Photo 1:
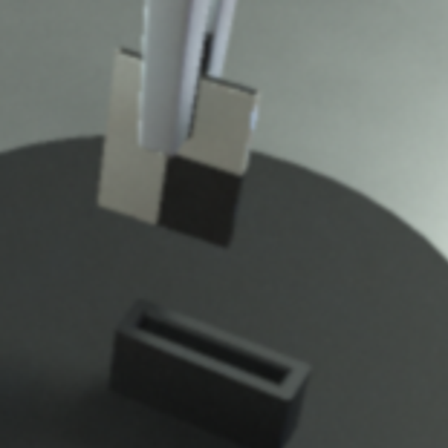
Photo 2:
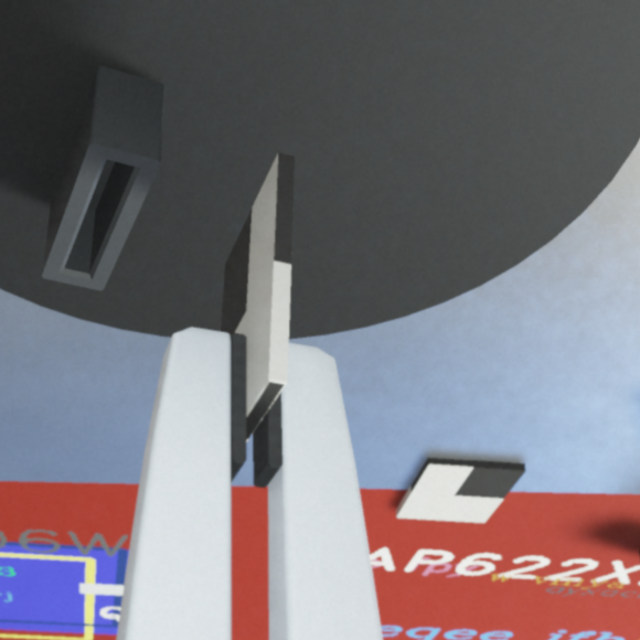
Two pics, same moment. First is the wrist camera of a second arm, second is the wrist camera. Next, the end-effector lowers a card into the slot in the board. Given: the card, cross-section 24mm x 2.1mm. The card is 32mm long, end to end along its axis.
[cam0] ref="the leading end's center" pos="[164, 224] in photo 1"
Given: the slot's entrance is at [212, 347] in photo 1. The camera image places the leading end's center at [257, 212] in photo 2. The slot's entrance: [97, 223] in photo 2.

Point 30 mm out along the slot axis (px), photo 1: [237, 203]
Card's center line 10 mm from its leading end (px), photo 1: [170, 179]
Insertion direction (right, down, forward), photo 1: [-0.06, 0.74, 0.67]
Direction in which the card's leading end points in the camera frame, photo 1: [-0.06, 0.72, 0.69]
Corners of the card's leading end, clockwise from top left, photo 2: [278, 151], [294, 155], [239, 265], [225, 262]
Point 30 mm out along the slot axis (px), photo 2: [79, 408]
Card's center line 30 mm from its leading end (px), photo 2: [247, 415]
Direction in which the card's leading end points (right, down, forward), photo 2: [0.04, -0.88, 0.47]
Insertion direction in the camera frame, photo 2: [0.00, -0.88, 0.48]
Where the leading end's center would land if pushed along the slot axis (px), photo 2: [257, 174]
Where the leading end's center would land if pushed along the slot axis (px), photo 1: [160, 253]
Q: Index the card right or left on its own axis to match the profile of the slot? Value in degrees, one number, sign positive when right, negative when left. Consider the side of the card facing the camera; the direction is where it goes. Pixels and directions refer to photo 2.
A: 4.3
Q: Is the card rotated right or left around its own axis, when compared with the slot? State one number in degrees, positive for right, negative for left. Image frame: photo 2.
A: -4.3
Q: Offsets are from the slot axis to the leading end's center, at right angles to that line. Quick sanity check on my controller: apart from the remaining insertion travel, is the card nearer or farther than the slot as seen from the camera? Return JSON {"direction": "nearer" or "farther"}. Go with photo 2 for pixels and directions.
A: {"direction": "nearer"}
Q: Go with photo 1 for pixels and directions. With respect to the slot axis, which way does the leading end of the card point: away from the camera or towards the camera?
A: Away
